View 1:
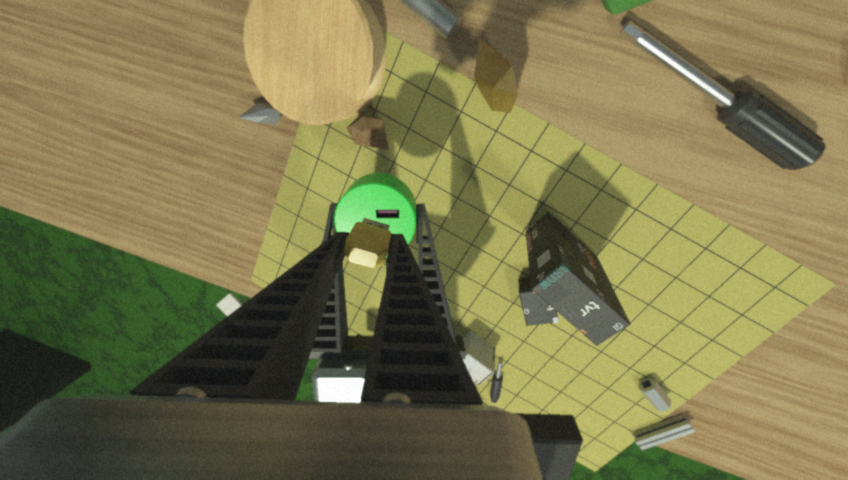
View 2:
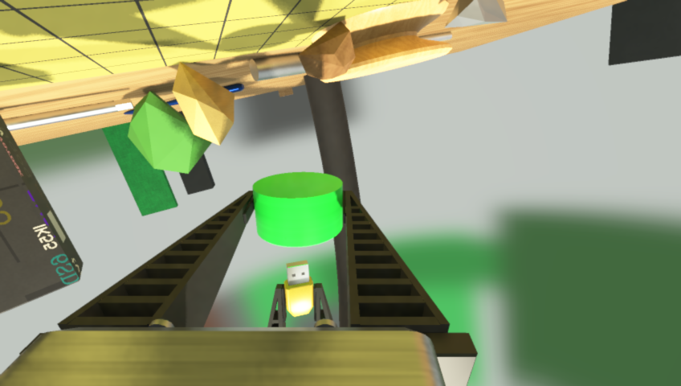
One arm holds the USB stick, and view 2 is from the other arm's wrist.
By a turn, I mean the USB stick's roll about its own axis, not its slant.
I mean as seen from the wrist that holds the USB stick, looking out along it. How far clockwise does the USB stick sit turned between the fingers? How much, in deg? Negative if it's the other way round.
15
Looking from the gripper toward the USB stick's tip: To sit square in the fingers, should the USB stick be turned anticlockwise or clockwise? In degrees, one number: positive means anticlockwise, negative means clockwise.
15
